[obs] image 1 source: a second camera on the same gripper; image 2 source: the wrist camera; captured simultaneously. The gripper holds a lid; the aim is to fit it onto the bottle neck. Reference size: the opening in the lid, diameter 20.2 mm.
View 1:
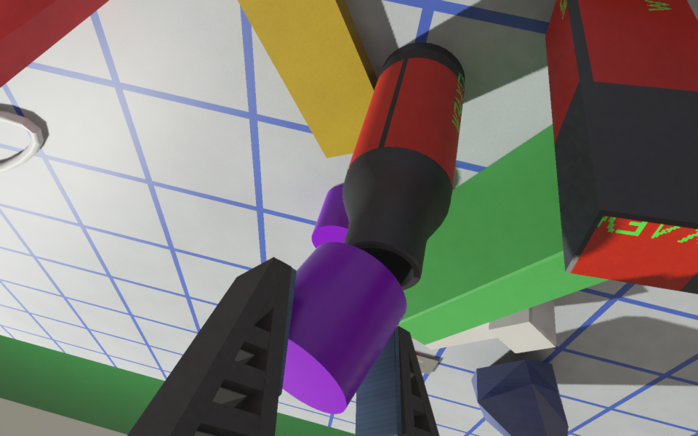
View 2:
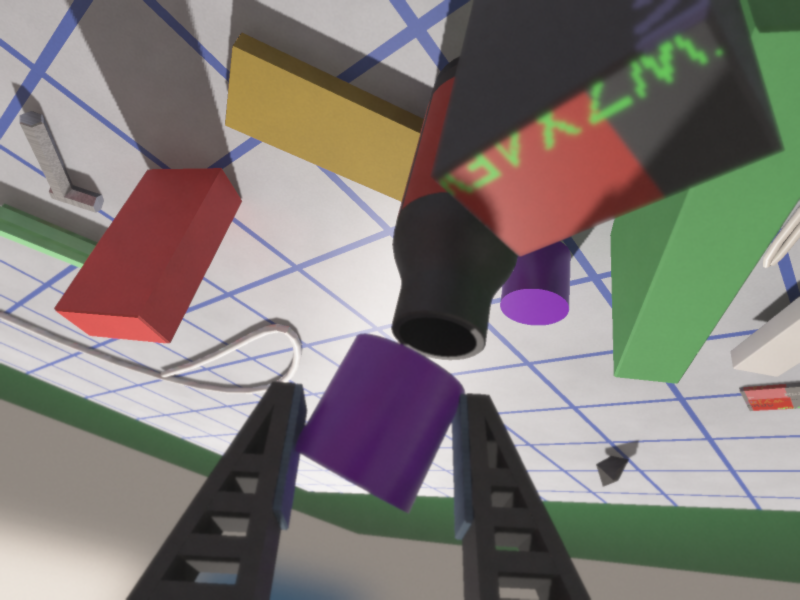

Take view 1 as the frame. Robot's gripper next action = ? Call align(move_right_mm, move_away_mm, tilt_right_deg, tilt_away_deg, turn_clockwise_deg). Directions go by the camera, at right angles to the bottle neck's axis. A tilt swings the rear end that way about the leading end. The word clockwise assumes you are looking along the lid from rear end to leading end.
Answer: align(3.9, 2.1, 19, 2, 0)
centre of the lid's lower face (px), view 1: (358, 283)
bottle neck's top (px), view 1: (379, 269)
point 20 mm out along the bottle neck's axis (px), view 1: (361, 349)
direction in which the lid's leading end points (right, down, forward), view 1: [0.53, -0.60, 0.61]
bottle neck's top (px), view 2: (437, 338)
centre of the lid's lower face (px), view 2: (410, 364)
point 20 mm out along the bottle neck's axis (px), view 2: (419, 435)
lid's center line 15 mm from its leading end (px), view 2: (373, 434)
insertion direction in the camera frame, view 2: [0.20, -0.83, 0.52]
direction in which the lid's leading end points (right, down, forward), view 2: [0.46, -0.83, 0.32]
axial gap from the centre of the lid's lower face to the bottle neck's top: 6.4 mm
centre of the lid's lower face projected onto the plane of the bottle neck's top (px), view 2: (416, 336)
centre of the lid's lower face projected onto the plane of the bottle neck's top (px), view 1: (364, 260)
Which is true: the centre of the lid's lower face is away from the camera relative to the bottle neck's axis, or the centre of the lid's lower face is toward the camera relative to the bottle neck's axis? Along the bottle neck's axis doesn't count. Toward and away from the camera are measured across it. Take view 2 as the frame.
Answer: away
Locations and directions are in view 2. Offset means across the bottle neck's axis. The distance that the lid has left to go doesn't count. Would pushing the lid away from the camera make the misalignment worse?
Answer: Yes
